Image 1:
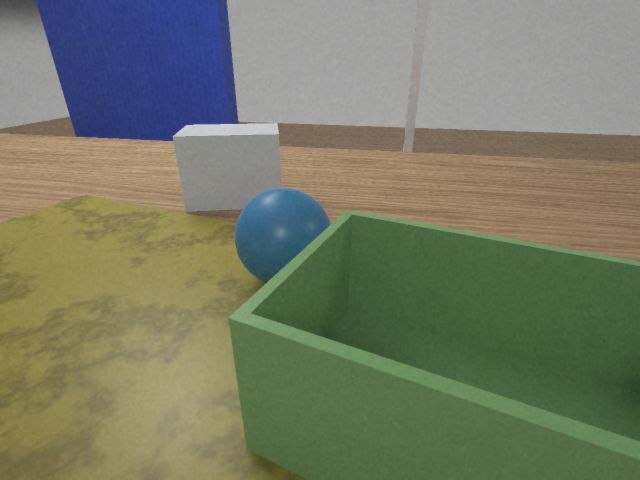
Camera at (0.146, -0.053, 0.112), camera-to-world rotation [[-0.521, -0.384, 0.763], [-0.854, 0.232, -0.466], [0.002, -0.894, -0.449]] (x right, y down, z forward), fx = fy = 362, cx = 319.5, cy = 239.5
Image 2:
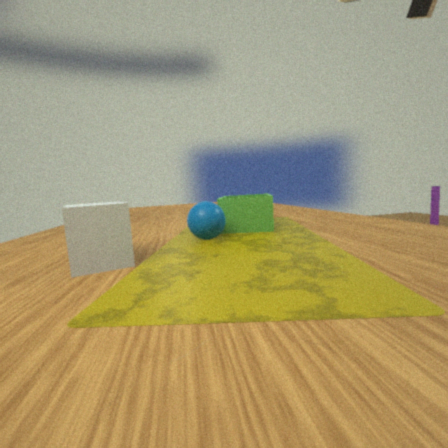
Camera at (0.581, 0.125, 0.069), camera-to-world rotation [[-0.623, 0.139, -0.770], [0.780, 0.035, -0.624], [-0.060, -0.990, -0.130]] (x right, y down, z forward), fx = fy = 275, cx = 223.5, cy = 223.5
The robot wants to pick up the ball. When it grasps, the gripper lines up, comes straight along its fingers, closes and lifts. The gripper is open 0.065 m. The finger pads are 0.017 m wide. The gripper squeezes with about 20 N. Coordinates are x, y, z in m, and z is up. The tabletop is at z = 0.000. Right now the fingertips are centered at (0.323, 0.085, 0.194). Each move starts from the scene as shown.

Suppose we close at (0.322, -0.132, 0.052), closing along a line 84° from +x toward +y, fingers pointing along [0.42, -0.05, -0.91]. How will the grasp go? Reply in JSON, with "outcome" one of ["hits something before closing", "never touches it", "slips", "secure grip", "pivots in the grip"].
{"outcome": "slips"}

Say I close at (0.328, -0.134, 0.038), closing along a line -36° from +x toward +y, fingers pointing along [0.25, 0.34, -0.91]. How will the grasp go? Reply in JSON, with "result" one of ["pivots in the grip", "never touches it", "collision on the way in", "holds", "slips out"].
{"result": "collision on the way in"}
